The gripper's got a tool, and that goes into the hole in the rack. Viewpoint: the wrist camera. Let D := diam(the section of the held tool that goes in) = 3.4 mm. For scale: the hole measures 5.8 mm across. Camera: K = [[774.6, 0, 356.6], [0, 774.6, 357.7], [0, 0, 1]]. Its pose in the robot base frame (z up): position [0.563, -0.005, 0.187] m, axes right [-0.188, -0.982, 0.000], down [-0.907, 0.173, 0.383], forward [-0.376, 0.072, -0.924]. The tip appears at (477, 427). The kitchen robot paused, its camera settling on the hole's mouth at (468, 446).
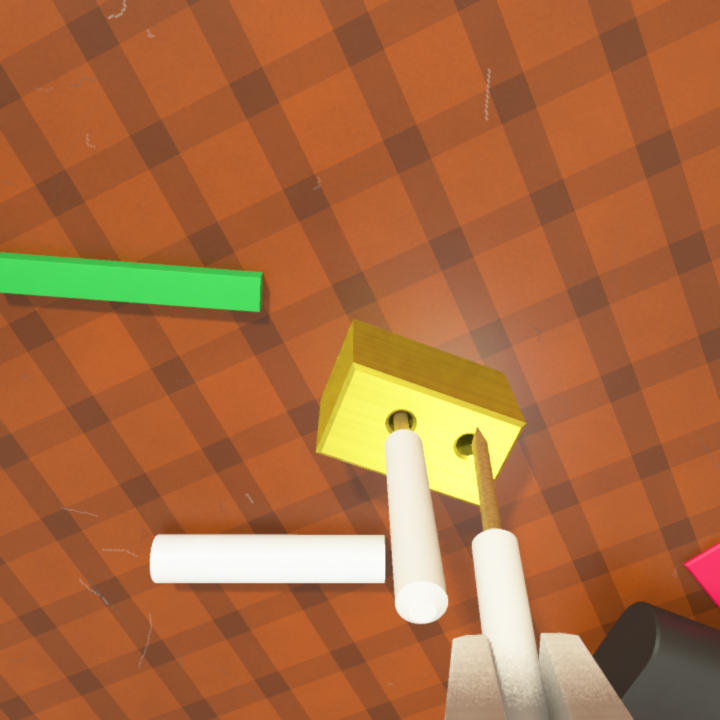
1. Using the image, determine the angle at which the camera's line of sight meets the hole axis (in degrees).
30

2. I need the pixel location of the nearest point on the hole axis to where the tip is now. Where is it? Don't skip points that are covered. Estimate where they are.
(476, 473)

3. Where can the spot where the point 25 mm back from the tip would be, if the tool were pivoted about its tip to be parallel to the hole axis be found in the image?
(497, 492)

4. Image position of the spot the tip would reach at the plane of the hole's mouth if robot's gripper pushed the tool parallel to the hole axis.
(469, 403)

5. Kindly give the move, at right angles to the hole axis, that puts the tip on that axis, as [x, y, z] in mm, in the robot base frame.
[-10.9, 1.7, 0.0]

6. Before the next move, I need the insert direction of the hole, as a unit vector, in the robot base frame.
[0.00, 0.00, -1.00]

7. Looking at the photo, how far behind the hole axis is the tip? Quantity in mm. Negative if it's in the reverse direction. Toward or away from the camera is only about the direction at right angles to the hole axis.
-10.6

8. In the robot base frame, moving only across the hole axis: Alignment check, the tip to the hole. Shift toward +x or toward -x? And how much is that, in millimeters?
10.9 mm -x

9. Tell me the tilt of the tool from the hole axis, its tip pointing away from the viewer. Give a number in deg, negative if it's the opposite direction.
-14

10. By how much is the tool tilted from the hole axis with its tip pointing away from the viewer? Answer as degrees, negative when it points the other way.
-14

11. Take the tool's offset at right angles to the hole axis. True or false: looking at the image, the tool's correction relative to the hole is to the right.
False

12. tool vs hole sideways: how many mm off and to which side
2.9 mm, right
